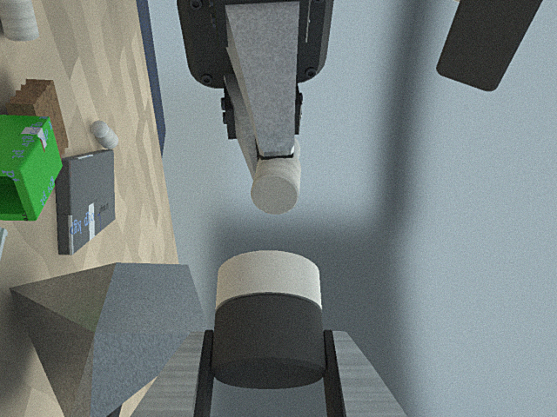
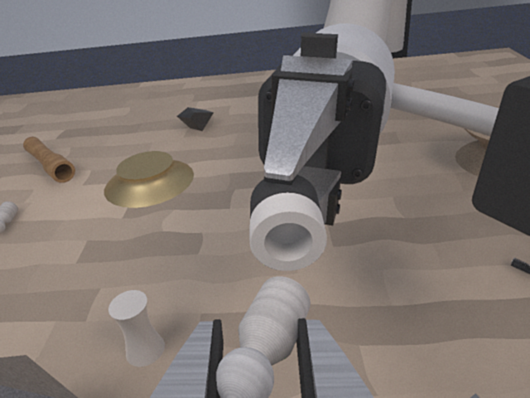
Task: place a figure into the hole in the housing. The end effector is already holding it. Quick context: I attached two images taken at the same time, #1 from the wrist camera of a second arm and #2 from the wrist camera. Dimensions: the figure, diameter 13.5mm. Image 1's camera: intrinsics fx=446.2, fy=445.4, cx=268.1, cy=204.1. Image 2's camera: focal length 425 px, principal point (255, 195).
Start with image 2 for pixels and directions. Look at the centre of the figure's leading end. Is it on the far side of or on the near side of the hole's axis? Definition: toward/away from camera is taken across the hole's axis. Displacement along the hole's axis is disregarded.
near side

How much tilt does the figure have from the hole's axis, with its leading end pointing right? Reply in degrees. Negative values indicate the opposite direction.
21

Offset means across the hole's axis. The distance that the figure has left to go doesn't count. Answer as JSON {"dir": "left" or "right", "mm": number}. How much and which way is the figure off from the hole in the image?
{"dir": "left", "mm": 2}

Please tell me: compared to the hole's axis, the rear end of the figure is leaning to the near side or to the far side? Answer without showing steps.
near side

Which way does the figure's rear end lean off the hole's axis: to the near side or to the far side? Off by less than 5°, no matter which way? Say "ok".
near side

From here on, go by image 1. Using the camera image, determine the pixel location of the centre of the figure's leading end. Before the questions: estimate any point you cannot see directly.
(274, 195)

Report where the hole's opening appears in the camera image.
(268, 273)

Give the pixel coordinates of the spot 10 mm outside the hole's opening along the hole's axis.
(268, 237)

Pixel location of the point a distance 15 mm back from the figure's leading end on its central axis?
(278, 169)

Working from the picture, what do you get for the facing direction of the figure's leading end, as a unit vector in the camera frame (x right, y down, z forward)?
[-0.10, 0.56, -0.83]

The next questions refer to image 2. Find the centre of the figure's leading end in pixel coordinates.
(285, 297)

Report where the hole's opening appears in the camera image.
(288, 242)

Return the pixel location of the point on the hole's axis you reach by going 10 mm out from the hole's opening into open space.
(290, 264)

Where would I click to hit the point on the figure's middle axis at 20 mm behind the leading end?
(258, 352)

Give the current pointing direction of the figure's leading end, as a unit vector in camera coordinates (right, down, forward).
[0.37, -0.41, 0.83]

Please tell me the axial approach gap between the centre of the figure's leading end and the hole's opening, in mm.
25

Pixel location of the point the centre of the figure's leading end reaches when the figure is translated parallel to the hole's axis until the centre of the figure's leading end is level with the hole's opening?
(280, 238)

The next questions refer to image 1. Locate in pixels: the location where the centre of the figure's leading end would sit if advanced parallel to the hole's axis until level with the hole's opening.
(275, 277)

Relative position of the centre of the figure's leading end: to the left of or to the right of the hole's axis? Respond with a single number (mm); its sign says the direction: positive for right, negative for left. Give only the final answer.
2

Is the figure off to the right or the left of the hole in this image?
The right
